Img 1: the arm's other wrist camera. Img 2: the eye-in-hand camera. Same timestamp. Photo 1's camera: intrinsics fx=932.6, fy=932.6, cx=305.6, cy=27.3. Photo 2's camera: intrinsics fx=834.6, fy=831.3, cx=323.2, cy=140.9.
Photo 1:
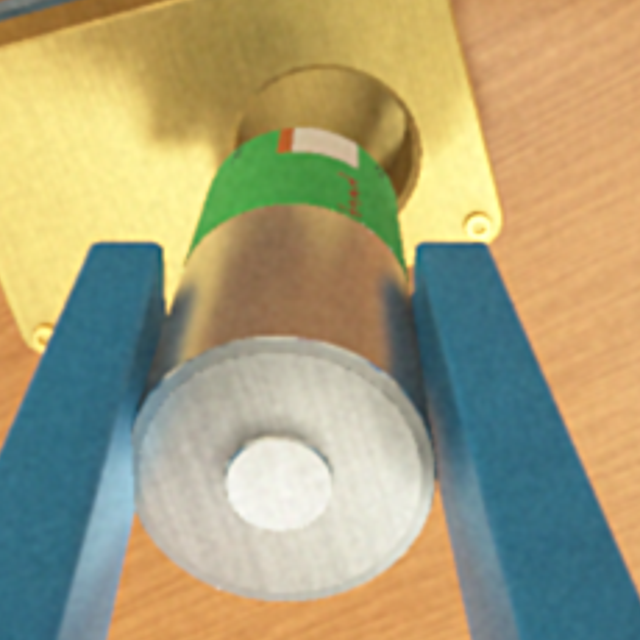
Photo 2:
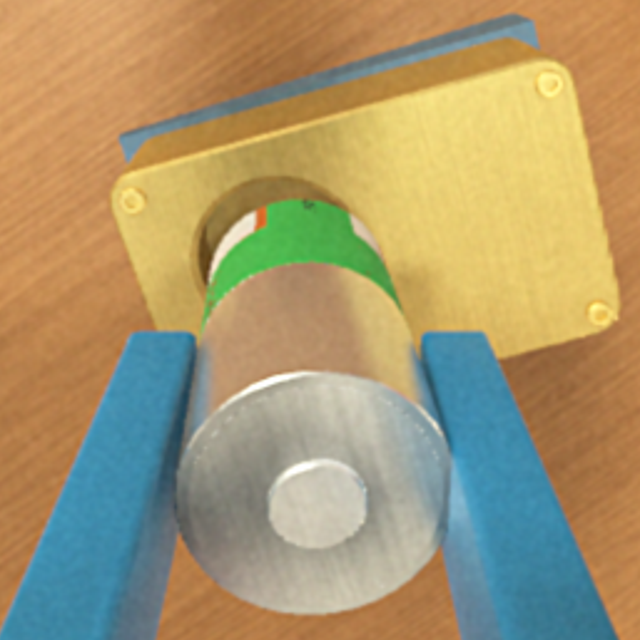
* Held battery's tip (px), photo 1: [300, 218]
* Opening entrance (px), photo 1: [324, 158]
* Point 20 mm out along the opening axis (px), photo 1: [326, 204]
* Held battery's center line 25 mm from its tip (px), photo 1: [294, 296]
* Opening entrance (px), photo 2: [278, 259]
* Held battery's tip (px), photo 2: [299, 282]
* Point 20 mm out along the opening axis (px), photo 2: [276, 301]
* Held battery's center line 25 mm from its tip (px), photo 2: [304, 348]
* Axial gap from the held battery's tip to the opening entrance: 18.8 mm
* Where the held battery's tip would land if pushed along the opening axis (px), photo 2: [298, 245]
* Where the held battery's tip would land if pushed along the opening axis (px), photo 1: [301, 174]
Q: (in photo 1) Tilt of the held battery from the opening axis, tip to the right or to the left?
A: Right
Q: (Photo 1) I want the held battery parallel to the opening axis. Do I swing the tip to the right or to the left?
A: Left
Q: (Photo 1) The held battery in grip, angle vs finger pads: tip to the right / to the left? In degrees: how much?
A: Right, 3 degrees
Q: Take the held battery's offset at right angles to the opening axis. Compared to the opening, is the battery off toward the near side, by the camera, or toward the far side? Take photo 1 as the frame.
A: Toward the far side, 3.1 mm.
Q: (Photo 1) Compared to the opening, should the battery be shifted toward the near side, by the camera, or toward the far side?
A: Toward the near side, 3.1 mm.
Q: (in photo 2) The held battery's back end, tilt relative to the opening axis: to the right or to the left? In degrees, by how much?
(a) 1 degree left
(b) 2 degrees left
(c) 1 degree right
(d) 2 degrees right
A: d
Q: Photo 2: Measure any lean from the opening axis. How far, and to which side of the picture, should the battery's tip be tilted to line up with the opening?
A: 2° to the right
